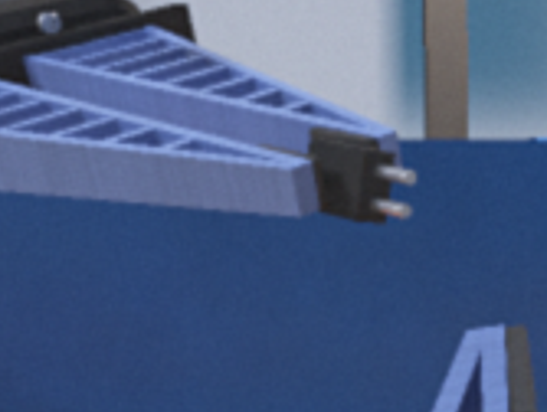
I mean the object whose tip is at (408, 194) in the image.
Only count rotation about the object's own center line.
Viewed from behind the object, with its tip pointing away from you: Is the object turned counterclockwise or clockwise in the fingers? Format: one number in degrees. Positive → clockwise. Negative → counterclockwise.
-22
